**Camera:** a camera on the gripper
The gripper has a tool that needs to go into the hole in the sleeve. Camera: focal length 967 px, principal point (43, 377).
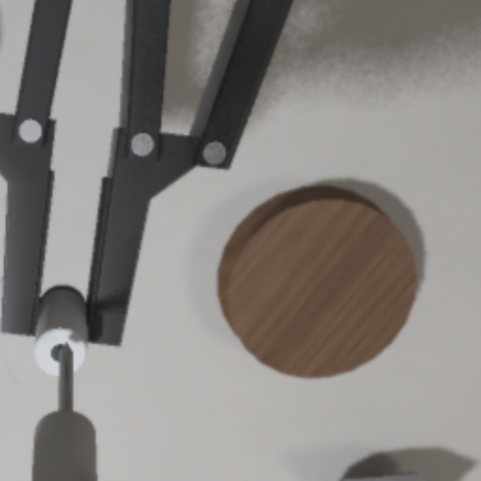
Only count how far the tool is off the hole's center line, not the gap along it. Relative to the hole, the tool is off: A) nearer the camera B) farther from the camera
A
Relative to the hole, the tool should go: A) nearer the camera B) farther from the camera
B
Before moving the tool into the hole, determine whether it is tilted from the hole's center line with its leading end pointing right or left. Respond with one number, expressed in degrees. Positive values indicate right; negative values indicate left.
-0.5
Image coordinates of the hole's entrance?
(60, 353)
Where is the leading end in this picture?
(66, 342)
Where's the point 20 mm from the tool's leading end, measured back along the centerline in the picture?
(65, 396)
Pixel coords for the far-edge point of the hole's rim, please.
(60, 362)
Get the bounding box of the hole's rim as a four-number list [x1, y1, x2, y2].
[50, 344, 70, 362]
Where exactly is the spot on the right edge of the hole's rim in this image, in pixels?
(70, 353)
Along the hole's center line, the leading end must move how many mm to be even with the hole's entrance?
2 mm
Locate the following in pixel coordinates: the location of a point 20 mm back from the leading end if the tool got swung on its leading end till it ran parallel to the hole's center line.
(65, 387)
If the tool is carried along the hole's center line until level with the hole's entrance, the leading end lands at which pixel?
(66, 339)
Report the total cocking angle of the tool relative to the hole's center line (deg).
5.9
